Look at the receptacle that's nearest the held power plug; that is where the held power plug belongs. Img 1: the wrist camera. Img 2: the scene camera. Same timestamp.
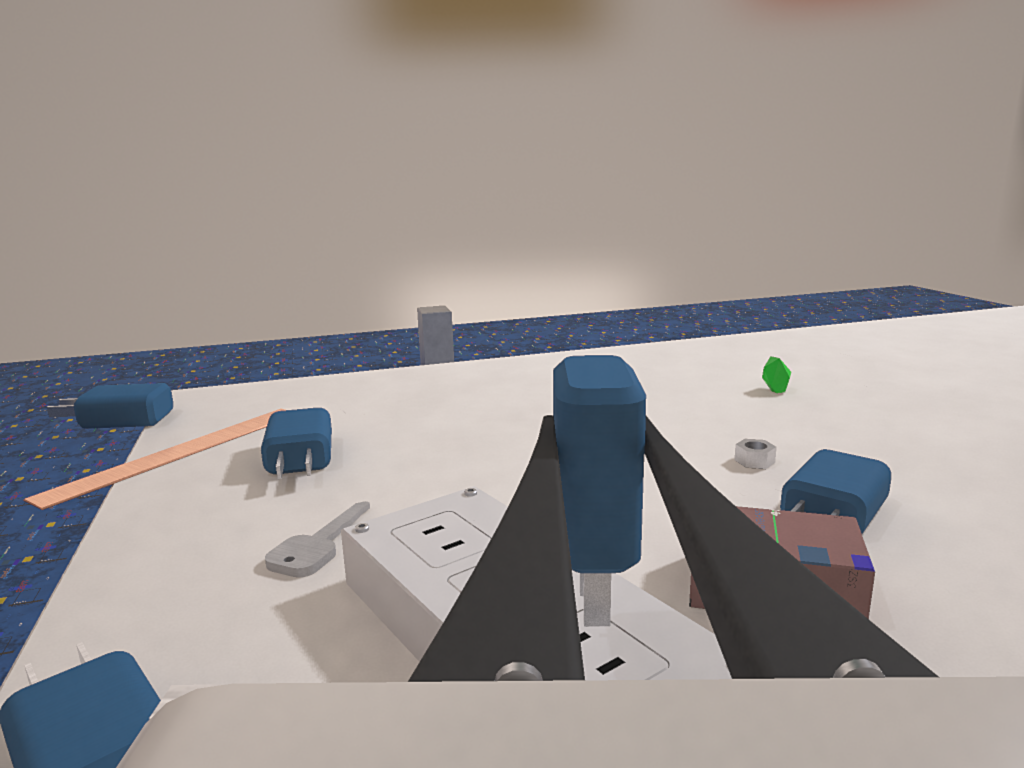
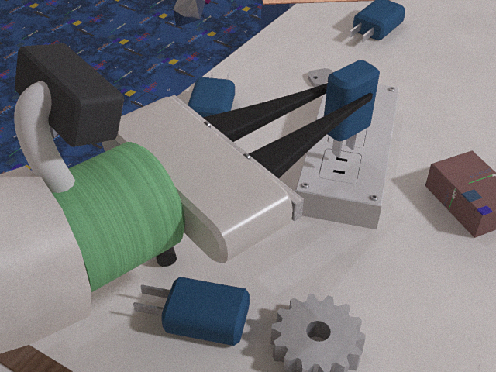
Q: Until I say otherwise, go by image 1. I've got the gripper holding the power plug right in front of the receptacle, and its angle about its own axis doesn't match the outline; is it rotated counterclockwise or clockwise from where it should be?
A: It's rotated 37° clockwise from where it should be.
